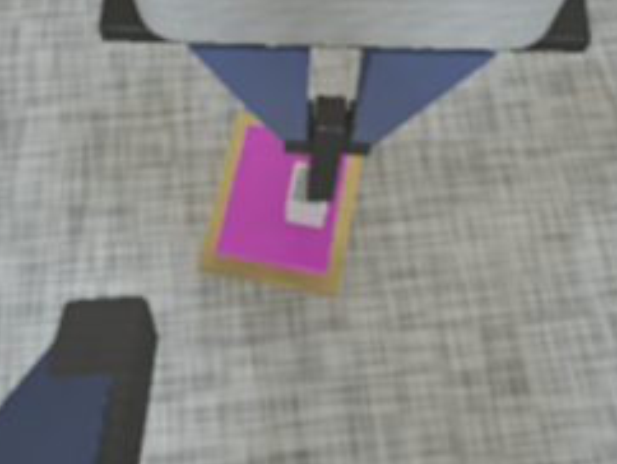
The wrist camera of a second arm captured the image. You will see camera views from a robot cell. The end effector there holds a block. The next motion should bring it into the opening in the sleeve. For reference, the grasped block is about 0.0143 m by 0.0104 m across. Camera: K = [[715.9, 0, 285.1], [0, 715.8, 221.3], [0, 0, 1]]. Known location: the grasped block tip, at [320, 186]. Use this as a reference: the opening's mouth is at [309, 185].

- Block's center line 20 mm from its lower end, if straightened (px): [323, 160]
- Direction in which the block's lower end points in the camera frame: [-0.04, 0.50, 0.86]
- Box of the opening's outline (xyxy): [291, 166, 328, 206]

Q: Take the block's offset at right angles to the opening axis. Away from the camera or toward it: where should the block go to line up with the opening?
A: Away from it

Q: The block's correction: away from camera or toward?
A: Away from the camera.
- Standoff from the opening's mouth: 0.018 m
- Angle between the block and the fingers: 9.3°
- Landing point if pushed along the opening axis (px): [317, 206]
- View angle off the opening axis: 26.6°

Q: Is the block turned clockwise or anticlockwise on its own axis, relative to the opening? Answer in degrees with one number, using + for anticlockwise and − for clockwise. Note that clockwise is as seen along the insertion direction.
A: 9.8

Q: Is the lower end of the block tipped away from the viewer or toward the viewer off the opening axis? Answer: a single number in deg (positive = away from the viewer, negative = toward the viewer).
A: -6.7

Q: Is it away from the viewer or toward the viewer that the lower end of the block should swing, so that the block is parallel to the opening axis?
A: Away
